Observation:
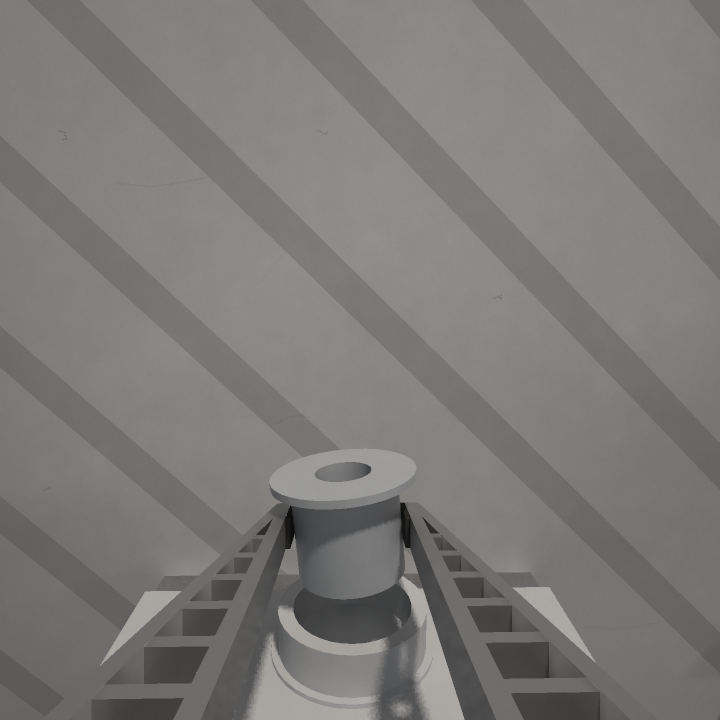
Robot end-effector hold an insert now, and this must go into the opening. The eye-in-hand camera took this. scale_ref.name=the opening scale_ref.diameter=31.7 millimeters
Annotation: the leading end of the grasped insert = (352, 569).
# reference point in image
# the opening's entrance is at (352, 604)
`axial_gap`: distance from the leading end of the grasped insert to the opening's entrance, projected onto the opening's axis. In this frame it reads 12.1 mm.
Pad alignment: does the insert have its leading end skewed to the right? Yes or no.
yes
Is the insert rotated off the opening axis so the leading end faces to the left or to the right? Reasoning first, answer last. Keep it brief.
Leading end at (352, 569)
20 mm back along its center line: (345, 495)
If it were straight, that would be at (352, 496)
The difference has a component of 7.0 px to the left
At about 3.93 px/mm, that's 7.0 / 3.93 = 1.8 mm
Its rear end leans asin(1.8 / 20) = 5° that way, so its leading end points to the right
Final answer: right
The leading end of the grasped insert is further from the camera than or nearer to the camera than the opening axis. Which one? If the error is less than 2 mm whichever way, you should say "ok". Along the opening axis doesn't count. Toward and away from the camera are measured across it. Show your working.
Leading end at (352, 569), opening at (352, 604)
Gap along the axis ≈ 12.1 mm
Pushed straight in, it lands at (352, 611)
Its miss has a component of 7.0 px nearer to the camera
Scale that way ≈ 2.29 px/mm
Offset = 7.0 / 2.29 = 3.1 mm
Final answer: nearer
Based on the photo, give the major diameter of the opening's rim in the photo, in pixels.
118 px
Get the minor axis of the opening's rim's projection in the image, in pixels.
71 px
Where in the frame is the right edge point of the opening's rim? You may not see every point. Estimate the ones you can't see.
(411, 603)
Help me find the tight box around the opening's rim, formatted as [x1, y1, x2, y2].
[293, 572, 411, 643]
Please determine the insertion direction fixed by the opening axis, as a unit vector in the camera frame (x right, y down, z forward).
[0.00, 0.98, 0.18]
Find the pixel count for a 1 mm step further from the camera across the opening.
2.2
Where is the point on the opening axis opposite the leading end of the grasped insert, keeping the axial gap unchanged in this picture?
(352, 562)
